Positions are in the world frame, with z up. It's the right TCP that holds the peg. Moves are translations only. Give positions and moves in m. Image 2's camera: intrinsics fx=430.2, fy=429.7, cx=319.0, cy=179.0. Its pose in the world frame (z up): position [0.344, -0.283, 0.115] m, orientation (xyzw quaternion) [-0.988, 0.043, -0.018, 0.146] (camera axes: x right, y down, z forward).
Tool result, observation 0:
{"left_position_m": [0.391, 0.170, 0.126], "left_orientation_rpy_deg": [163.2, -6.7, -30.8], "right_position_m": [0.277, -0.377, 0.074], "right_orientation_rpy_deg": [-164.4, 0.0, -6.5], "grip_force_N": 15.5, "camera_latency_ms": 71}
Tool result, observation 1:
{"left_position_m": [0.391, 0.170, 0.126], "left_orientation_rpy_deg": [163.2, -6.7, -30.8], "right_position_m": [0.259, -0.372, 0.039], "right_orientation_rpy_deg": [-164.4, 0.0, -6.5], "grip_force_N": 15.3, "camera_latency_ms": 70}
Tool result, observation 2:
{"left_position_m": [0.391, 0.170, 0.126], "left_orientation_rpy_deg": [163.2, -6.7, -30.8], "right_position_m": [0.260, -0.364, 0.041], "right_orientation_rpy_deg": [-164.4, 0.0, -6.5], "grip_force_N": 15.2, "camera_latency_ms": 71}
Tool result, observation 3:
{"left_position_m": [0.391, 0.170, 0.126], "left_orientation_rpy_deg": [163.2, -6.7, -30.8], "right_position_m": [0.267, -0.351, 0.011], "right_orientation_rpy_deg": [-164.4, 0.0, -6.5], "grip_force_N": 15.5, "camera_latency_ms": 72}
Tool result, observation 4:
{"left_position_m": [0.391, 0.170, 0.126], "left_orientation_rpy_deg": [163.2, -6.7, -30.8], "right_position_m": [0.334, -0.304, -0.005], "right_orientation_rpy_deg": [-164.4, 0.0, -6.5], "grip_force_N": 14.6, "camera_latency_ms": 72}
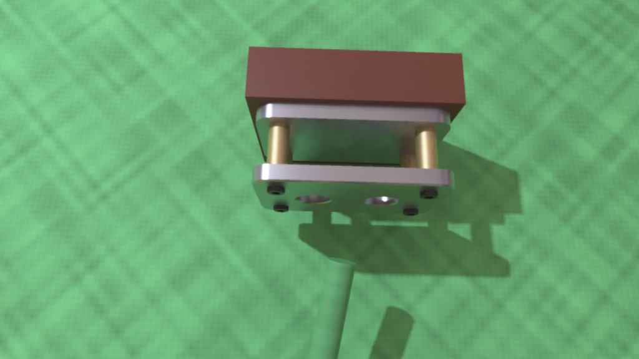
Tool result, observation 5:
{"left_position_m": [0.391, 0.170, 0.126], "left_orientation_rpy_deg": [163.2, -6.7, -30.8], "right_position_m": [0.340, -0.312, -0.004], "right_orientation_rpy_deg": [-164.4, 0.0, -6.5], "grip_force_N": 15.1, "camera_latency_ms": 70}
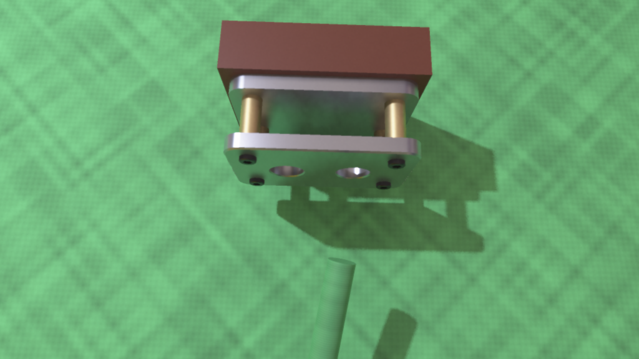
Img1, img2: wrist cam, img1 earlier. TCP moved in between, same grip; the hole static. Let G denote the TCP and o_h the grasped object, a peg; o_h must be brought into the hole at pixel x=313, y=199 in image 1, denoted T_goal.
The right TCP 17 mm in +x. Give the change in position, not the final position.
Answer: [0.017, 0.000, 0.000]
